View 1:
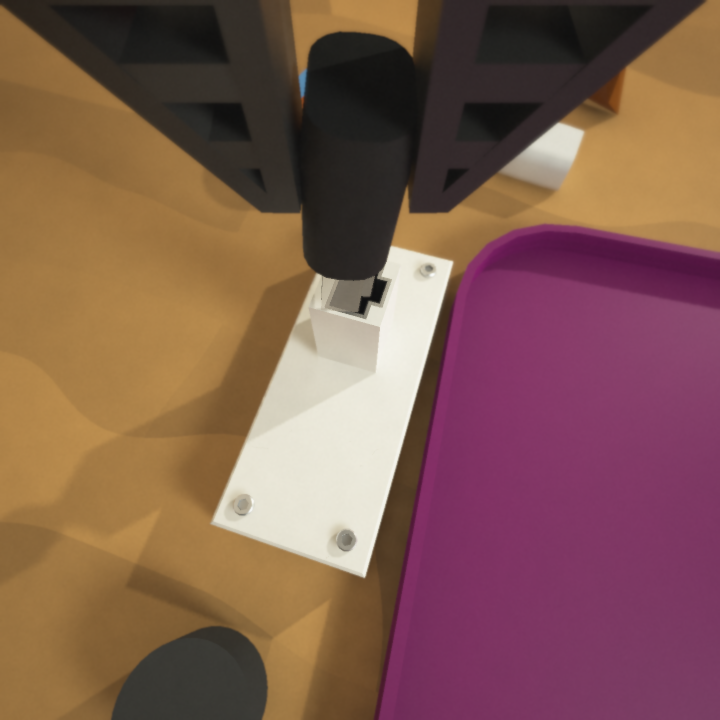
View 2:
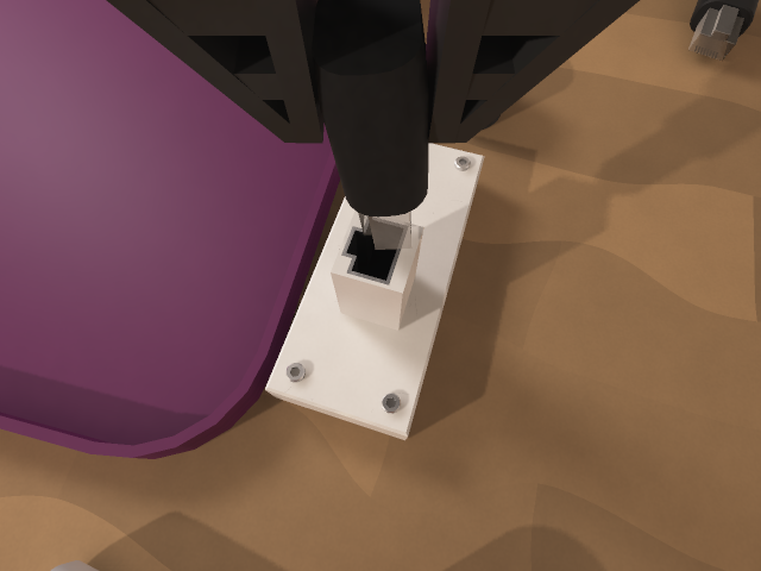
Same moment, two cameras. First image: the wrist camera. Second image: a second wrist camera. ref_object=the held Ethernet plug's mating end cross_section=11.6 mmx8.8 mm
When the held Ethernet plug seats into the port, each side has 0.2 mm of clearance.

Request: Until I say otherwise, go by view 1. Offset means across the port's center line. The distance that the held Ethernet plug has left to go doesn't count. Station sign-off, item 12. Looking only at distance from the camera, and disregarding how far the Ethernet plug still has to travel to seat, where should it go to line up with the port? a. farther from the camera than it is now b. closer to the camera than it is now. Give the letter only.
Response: a

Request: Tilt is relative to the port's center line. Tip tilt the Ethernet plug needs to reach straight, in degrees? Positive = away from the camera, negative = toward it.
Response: -1.8°

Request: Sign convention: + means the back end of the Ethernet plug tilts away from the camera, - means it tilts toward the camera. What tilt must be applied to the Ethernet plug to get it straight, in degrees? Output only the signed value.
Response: +1.8

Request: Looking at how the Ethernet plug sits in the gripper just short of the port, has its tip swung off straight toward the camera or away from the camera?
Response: Its tip has swung 1.8° away from the camera.

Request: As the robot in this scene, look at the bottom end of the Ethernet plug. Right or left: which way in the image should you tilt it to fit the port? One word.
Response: right

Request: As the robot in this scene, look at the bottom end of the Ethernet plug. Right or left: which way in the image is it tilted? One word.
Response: left

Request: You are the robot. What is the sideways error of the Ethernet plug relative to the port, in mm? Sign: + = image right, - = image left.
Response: -3 mm

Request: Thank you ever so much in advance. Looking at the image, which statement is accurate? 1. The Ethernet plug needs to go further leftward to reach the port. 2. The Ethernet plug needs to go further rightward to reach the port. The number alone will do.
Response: 2

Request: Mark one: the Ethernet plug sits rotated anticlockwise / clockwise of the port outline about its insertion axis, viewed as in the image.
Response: anticlockwise

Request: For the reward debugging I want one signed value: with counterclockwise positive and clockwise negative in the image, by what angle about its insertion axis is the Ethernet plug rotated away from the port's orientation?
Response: 17.5°

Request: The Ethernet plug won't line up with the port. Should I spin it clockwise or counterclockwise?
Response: Spin it 17.5° clockwise.
